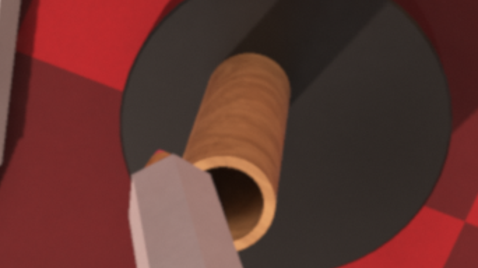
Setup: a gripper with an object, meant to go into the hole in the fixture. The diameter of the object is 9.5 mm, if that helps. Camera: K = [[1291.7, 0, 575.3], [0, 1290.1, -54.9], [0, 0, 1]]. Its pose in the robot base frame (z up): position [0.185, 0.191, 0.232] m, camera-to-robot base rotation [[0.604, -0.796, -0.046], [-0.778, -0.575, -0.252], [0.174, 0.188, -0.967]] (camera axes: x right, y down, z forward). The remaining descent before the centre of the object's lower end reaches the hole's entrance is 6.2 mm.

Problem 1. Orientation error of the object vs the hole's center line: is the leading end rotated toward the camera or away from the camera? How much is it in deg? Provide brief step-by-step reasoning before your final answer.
Leading end at (159, 154)
30 mm back along its center line: (182, 247)
If it were straight, that would be at (117, 258)
The difference has a component of 22.9 px toward the camera
At about 9.53 px/mm, that's 22.9 / 9.53 = 2.4 mm
Its tail end leans asin(2.4 / 30) = 5° that way, so its leading end points away from the camera
So: away, 5°
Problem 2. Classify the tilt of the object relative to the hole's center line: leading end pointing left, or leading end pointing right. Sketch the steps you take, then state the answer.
Leading end at (159, 154)
30 mm back along its center line: (182, 247)
If it were straight, that would be at (117, 258)
The difference has a component of 58.8 px right
At about 10.35 px/mm, that's 58.8 / 10.35 = 5.7 mm
Its tail end leans asin(5.7 / 30) = 11° that way, so its leading end points left
So: left
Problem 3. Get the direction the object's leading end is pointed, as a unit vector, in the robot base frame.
[-0.14, 0.15, -0.98]
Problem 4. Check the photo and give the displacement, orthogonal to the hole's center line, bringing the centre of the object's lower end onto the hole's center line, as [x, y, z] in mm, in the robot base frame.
[-3.6, -10.9, 0.0]
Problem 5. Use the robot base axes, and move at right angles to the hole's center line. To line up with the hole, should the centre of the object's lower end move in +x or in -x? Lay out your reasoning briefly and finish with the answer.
Move right ≈ 9.1 mm, along [0.32, -0.95, 0.00]
Move away from the camera ≈ 6.9 mm, along [-0.95, -0.32, 0.00]
x: 9.1 × 0.32 + 6.9 × -0.95 = -3.6 mm
So: -x
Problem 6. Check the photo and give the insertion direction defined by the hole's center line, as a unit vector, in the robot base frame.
[0.00, 0.00, -1.00]
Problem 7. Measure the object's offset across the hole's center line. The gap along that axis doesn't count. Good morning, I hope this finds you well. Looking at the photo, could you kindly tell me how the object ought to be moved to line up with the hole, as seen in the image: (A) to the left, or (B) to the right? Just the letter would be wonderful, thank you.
B
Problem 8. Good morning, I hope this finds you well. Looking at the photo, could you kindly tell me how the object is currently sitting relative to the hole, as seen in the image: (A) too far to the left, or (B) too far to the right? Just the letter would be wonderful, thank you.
A
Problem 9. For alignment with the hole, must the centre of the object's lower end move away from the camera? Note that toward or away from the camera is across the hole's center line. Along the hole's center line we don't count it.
yes
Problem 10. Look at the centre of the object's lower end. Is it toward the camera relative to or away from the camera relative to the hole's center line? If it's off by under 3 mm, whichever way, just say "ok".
toward
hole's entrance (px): (222, 204)
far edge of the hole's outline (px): (210, 241)
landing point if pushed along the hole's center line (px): (166, 137)
